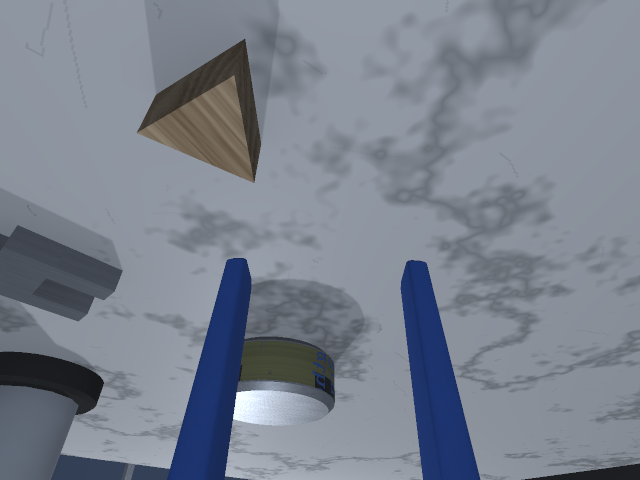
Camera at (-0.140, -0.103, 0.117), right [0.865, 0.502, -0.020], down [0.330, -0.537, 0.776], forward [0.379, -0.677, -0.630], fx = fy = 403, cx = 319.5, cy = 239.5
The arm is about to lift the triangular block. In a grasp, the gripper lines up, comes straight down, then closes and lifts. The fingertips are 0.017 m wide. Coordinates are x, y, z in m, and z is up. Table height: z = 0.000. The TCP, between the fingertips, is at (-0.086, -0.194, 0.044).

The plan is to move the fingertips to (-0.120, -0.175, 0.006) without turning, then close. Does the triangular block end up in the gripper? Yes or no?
No
